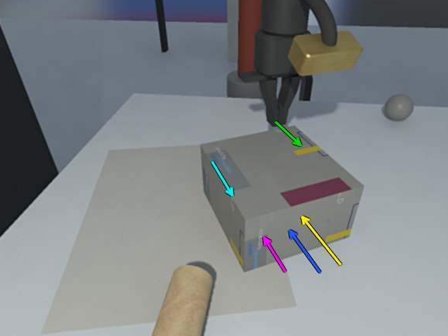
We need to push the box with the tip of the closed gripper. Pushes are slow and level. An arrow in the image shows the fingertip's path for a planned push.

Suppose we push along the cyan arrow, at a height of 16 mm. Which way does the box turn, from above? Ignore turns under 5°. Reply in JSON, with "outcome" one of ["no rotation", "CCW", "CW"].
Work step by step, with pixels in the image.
The push goes from (212, 162) to (232, 195).
In the image, it goes mostly down.
The center of mass is at (272, 189). Projected to the push's height, it's at (271, 202).
The push's line passes left of the center of mass.
Pushing down, left of the center of mass, turns it counterclockwise.
Answer: {"outcome": "CCW"}
